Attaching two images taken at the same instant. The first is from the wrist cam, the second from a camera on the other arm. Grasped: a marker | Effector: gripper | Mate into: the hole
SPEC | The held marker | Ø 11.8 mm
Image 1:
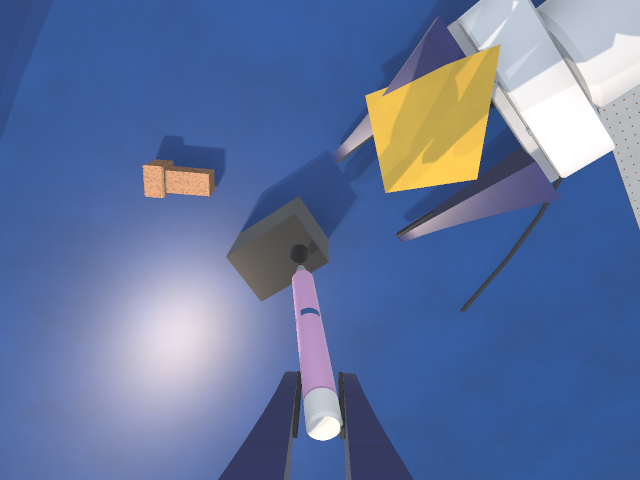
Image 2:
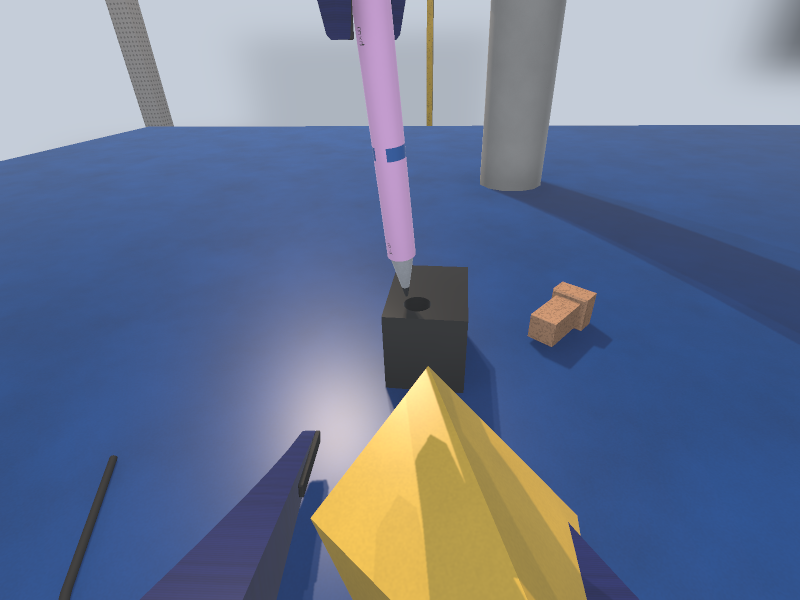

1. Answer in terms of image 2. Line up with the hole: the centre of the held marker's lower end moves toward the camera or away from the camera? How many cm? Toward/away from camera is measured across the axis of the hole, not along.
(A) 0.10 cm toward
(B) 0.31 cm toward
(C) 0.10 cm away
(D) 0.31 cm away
B

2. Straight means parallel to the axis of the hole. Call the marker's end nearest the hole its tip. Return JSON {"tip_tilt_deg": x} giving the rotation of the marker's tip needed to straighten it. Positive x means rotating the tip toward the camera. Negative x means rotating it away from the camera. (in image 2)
{"tip_tilt_deg": 5}

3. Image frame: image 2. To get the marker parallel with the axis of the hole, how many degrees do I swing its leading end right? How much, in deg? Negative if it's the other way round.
-4

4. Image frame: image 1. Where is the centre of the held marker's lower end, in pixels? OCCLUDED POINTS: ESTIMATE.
x=300, y=264

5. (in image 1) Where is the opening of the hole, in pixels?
x=299, y=253

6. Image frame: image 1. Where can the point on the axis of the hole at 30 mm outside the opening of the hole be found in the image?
x=296, y=275

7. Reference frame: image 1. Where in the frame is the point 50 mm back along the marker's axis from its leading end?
x=306, y=306

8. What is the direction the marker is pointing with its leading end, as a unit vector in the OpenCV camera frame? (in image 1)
[-0.11, -0.35, 0.93]

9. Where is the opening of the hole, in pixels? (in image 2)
x=417, y=303

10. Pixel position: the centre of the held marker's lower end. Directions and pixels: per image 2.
x=406, y=295

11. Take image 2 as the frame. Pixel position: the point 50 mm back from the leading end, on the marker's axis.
x=393, y=188

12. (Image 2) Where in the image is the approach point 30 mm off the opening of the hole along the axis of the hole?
x=416, y=241

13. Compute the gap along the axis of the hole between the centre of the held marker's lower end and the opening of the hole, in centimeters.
0.24 cm

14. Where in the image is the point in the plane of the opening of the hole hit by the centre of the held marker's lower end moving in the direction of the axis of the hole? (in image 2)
x=406, y=300

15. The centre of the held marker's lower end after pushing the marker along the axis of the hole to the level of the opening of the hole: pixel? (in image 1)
x=300, y=262
